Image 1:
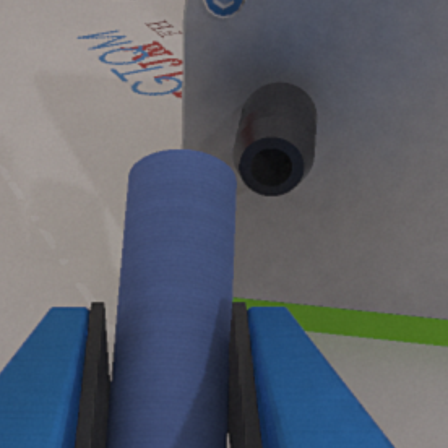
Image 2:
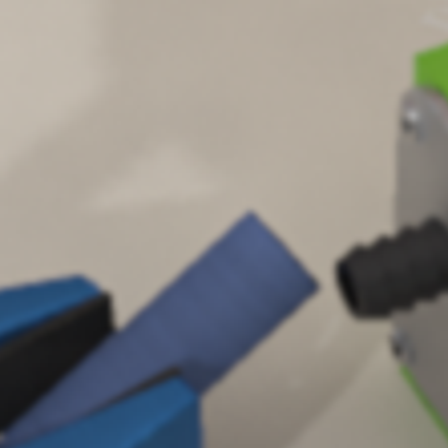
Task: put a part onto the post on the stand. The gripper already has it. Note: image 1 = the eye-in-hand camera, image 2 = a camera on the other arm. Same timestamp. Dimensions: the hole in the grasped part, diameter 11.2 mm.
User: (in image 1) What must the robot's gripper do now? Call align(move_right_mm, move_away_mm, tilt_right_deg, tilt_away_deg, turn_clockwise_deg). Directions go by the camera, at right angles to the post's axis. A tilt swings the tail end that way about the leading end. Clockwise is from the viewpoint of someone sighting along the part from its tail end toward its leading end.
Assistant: align(10.7, -2.7, -9, -27, 0)
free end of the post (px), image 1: x=271, y=167
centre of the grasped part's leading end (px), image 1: x=182, y=179
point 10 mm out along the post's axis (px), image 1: x=265, y=208
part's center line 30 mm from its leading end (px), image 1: x=168, y=404
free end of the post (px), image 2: x=349, y=290
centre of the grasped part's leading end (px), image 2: x=286, y=248
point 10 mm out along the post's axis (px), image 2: x=278, y=317
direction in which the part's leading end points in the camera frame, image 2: [0.74, -0.67, -0.05]
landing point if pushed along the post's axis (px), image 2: x=309, y=239
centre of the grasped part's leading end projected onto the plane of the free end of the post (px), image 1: x=186, y=167
